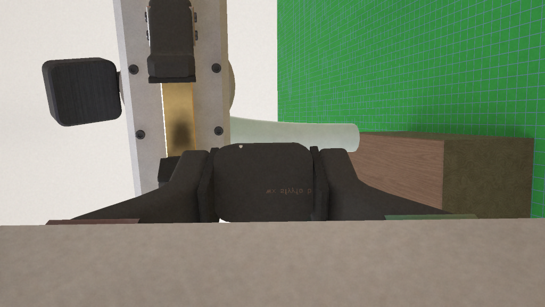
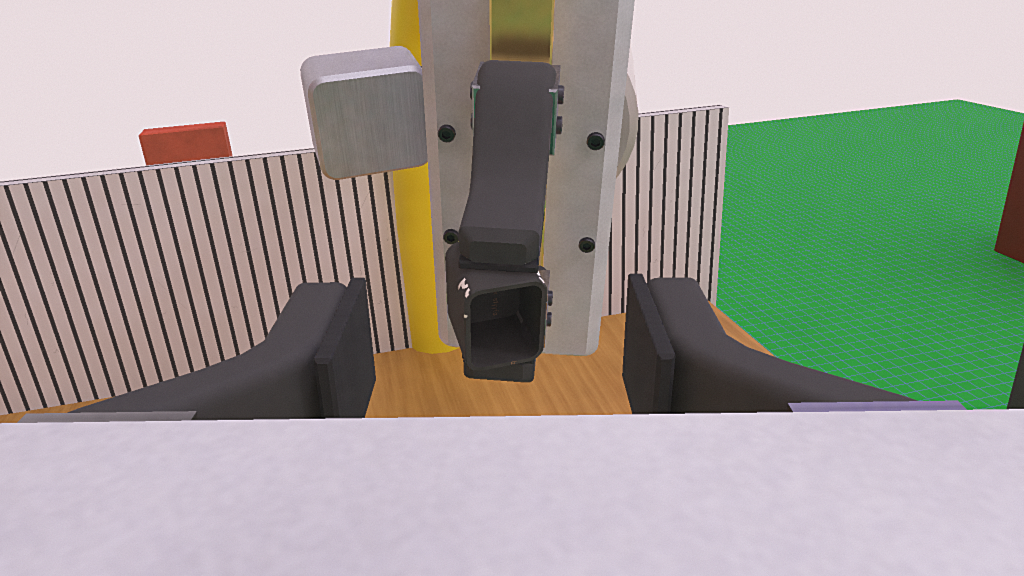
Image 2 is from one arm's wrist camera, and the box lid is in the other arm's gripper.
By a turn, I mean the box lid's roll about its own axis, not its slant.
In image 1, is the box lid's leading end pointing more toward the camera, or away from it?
Away
